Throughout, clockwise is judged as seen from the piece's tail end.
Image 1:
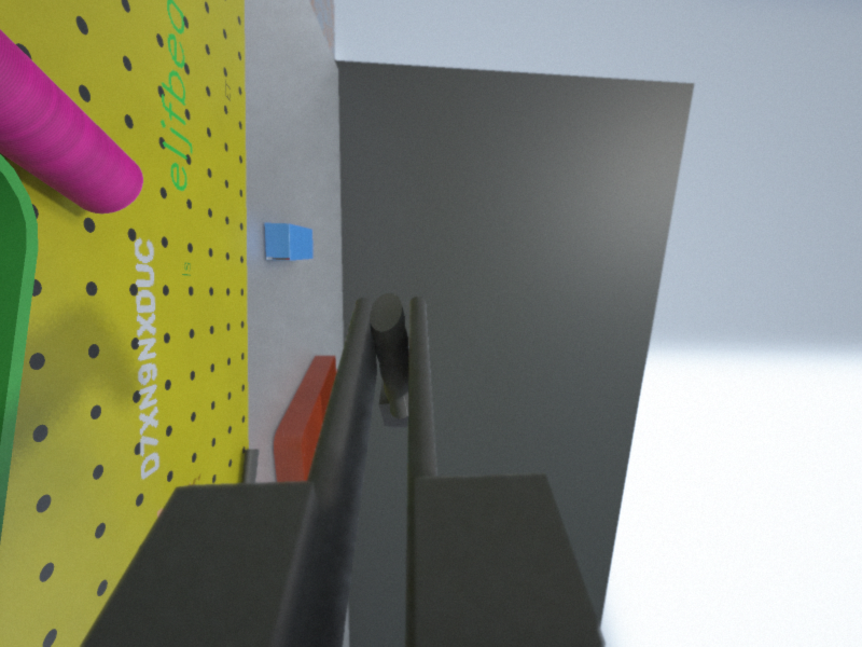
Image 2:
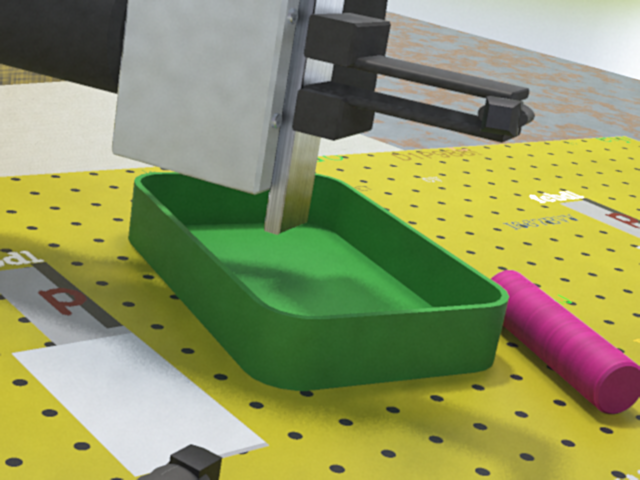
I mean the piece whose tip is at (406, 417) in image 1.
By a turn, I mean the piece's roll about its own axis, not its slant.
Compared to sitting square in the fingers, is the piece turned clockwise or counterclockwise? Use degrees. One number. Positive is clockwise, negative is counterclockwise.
2
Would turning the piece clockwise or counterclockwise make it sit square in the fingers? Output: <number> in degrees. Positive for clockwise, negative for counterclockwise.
-2
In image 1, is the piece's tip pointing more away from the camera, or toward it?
Away
